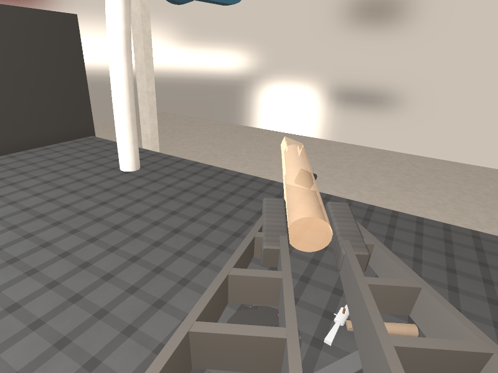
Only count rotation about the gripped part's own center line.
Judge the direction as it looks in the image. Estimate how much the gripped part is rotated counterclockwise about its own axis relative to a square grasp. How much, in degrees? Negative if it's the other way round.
-19
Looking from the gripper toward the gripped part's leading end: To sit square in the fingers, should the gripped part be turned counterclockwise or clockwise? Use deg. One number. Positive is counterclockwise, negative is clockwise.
+19
